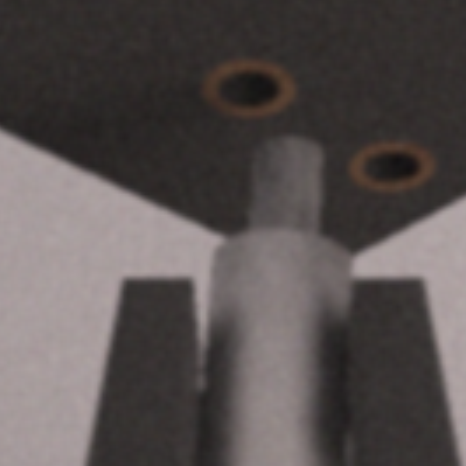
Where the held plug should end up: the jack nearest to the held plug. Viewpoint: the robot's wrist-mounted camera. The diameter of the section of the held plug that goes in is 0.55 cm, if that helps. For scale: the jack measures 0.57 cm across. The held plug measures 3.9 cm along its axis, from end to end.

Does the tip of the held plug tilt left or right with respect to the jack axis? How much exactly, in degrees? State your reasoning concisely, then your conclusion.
Tip at [289, 146]
20 mm back along its center line: [276, 367]
If it were straight, that would be at [290, 362]
The difference has a component of 14.2 px left
At about 13.21 px/mm, that's 14.2 / 13.21 = 1.1 mm
Its tail end leans asin(1.1 / 20) = 3° that way, so its tip points right
Answer: right, 3°
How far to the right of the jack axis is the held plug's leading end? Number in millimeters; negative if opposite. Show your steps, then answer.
Tip at [289, 146], jack at [249, 89]
Gap along the axis ≈ 6.9 mm
Pushed straight in, it lands at [288, 80]
Its miss has a component of 39.3 px right
Scale that way ≈ 11.58 px/mm
Offset = 39.3 / 11.58 = 3.4 mm
Answer: 3.4
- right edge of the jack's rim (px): [282, 89]
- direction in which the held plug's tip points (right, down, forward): [0.05, -0.80, 0.60]
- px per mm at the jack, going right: 11.5
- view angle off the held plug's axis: 58°
